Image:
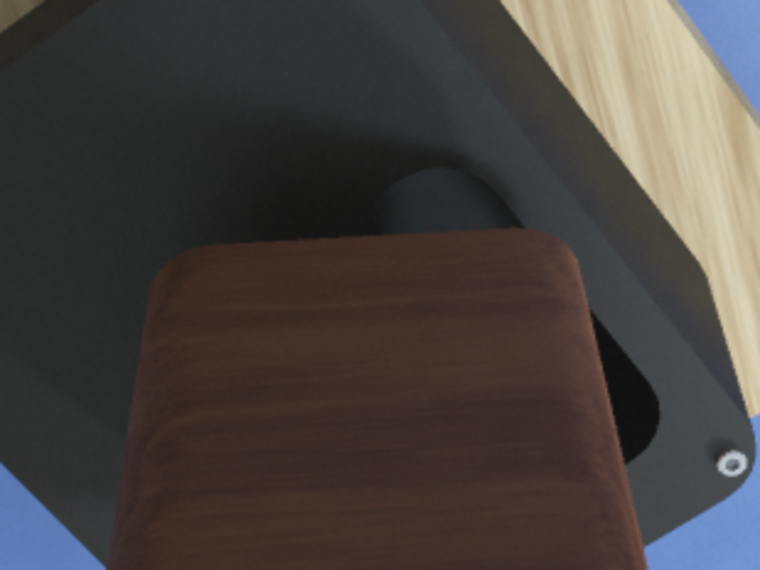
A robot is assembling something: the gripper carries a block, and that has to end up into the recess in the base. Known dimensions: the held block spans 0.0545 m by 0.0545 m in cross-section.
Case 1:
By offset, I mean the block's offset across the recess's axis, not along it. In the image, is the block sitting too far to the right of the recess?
No
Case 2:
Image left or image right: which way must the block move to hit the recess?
Image right
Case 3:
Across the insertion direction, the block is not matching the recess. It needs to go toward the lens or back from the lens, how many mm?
Back from the lens, 6.0 mm.
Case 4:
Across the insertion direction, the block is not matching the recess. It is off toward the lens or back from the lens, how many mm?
Toward the lens, 6.0 mm.
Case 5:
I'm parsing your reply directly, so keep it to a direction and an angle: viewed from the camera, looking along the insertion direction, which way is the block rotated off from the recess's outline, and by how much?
clockwise 36°
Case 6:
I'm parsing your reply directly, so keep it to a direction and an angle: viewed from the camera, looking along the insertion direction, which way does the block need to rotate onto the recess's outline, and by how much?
counterclockwise 36°
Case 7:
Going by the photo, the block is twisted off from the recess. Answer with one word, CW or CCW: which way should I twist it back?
CCW
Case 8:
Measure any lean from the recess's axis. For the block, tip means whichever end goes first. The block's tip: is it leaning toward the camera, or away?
toward
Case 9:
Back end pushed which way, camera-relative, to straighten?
Toward the camera.
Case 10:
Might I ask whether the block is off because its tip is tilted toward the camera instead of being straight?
Yes
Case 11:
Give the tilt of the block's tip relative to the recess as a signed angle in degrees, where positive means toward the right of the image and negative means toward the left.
-6°
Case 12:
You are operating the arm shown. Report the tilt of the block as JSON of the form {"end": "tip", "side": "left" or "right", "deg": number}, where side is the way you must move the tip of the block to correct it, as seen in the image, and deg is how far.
{"end": "tip", "side": "right", "deg": 6}
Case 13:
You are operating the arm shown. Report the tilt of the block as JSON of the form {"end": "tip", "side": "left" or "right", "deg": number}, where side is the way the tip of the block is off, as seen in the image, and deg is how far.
{"end": "tip", "side": "left", "deg": 6}
